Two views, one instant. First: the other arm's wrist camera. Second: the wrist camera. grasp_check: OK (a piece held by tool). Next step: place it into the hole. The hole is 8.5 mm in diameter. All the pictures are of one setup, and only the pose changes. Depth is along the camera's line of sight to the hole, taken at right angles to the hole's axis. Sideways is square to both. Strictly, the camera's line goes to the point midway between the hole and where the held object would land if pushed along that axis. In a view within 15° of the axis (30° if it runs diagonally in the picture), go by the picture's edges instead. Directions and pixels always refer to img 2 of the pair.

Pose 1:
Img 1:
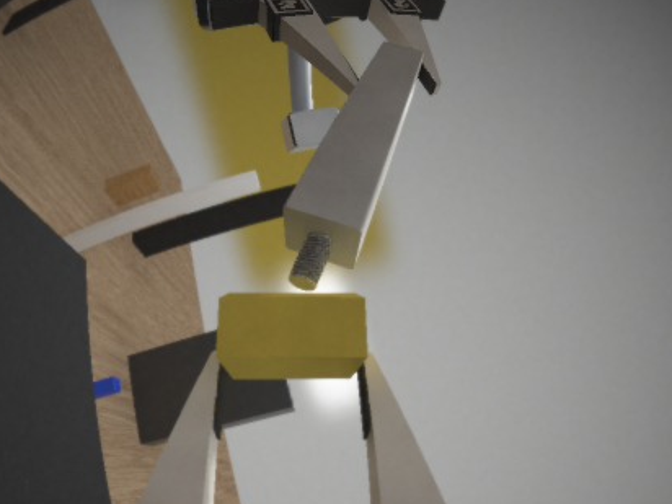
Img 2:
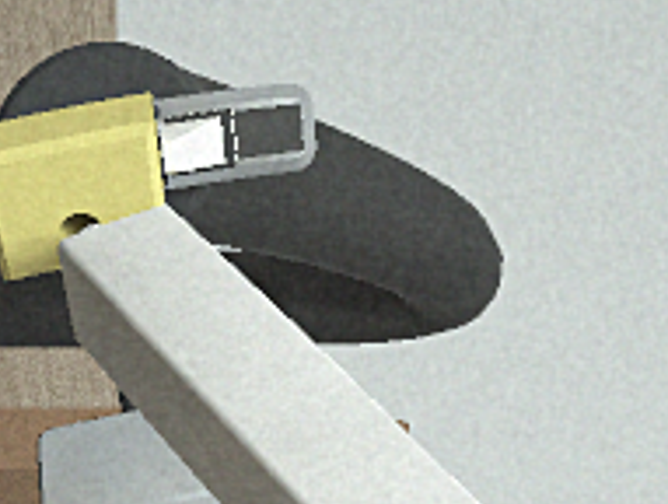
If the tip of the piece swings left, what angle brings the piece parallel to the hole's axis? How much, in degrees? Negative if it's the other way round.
-20.5

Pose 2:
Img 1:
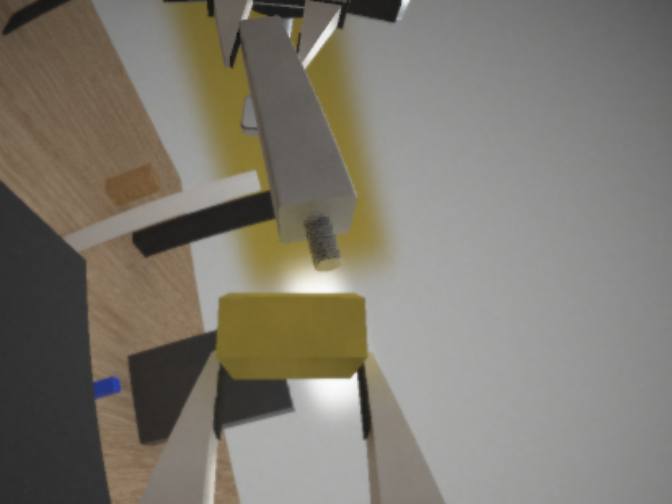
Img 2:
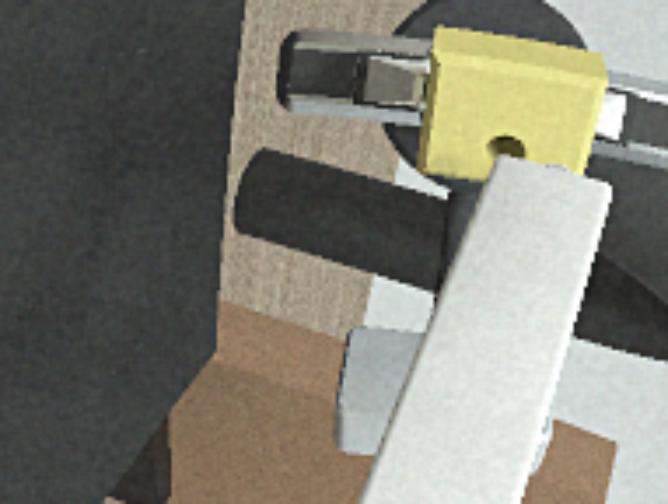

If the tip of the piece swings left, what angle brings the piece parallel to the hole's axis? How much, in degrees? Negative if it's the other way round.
11.4

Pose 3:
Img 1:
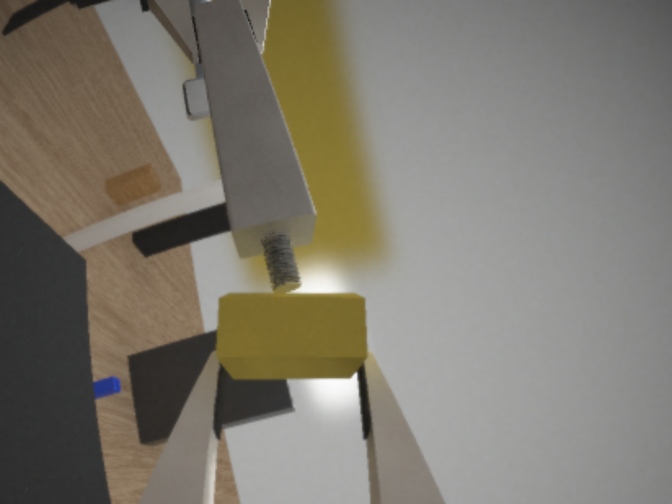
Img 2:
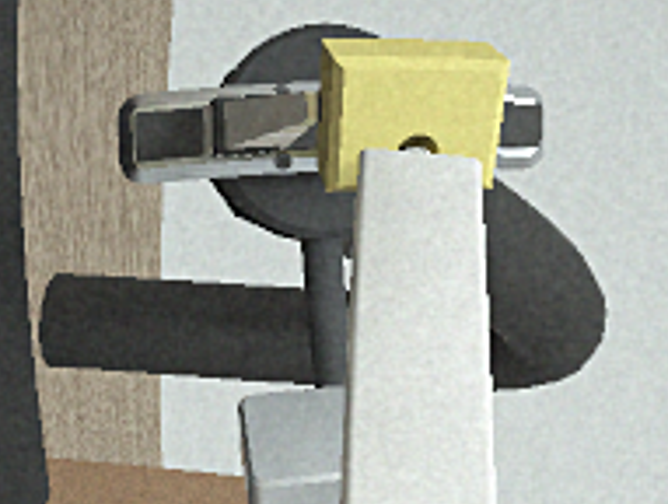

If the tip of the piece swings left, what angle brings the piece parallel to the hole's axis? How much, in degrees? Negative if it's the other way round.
15.1

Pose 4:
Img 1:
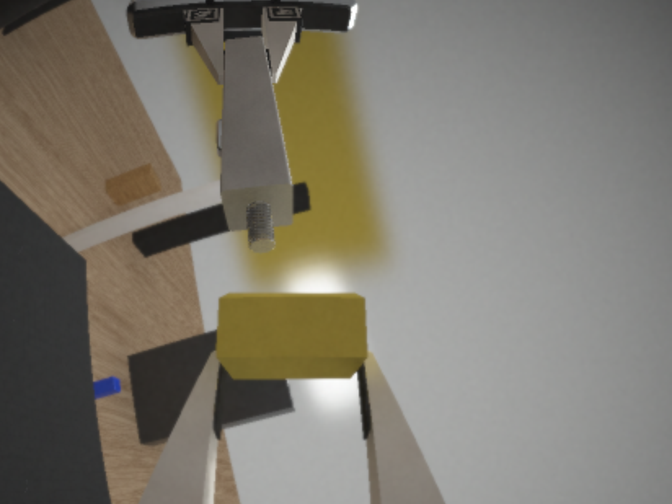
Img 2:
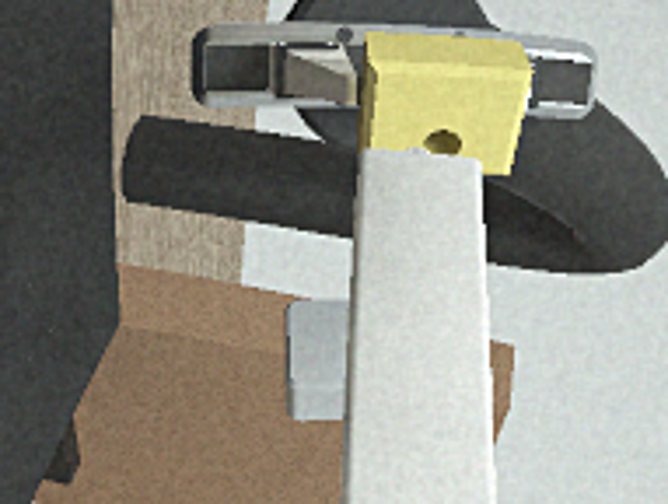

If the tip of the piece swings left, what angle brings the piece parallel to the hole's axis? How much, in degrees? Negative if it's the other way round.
4.7

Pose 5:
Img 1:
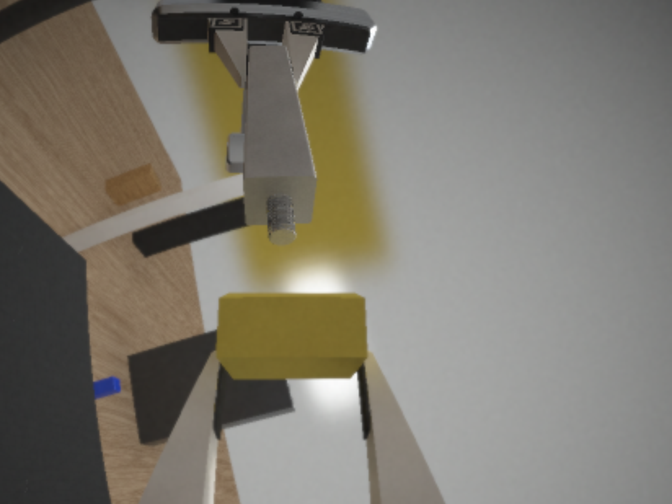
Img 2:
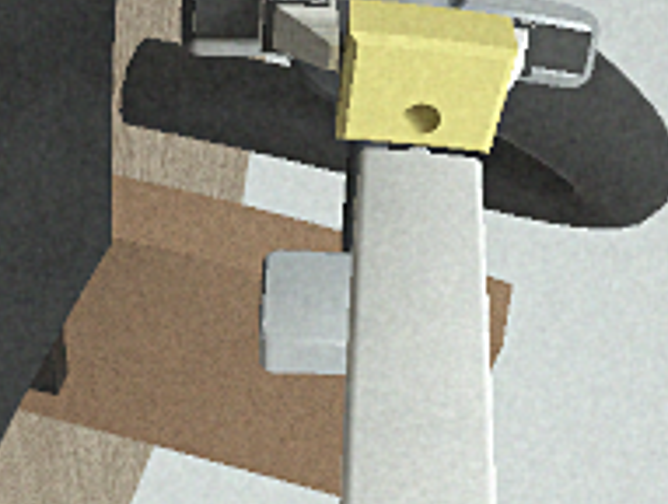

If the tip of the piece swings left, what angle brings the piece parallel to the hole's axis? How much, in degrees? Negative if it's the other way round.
2.1

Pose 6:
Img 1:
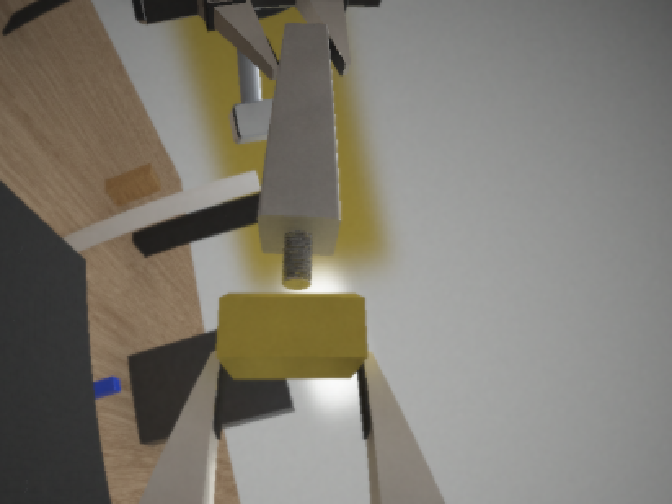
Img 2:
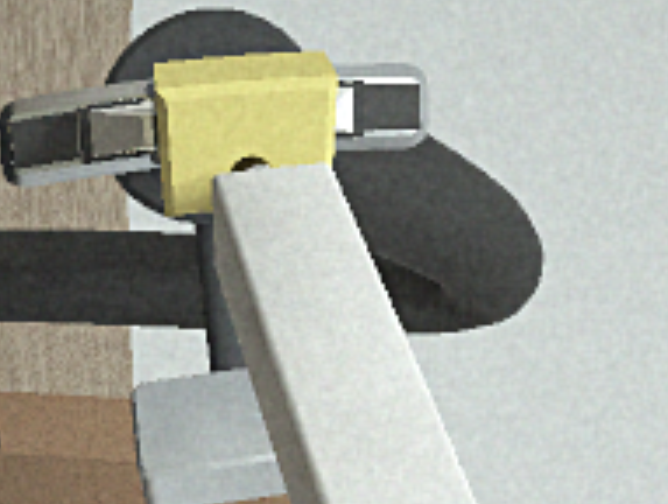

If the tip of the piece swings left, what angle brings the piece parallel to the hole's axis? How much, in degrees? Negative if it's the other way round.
-2.2
